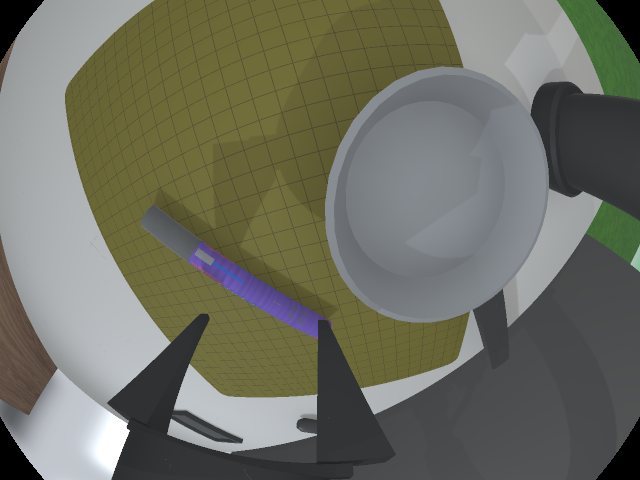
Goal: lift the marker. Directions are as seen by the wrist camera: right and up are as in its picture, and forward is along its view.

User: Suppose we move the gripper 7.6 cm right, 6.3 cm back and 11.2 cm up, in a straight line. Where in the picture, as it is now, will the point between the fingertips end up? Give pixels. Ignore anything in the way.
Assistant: (429, 67)

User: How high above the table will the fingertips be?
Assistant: 3.5 cm

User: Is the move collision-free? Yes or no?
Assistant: No

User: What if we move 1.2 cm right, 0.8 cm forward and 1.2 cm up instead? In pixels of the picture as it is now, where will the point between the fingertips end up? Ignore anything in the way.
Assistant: (280, 298)

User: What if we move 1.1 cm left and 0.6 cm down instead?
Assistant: (243, 328)
